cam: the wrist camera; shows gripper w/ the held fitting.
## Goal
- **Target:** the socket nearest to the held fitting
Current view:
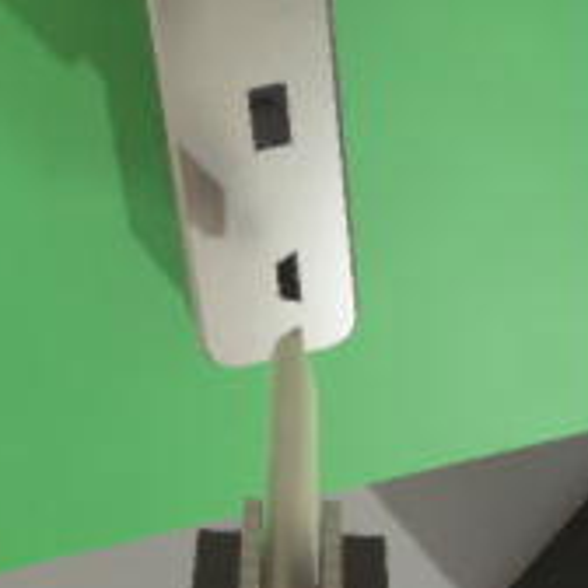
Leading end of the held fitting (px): (294, 352)
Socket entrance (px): (288, 279)
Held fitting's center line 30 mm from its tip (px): (289, 526)
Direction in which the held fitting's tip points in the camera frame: [-0.01, -0.48, 0.88]
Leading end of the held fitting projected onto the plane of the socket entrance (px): (270, 291)
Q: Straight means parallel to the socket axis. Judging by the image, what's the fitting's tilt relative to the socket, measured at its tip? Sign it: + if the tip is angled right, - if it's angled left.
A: 12°
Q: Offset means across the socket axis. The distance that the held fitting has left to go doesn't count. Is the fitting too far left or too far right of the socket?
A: left
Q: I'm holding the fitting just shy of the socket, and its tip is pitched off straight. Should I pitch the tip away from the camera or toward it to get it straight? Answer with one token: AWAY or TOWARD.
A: TOWARD
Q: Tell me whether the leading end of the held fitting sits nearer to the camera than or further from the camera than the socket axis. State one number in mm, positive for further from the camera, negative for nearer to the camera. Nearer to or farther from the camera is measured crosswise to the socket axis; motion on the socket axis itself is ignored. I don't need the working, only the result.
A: +0.6
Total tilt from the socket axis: 16°
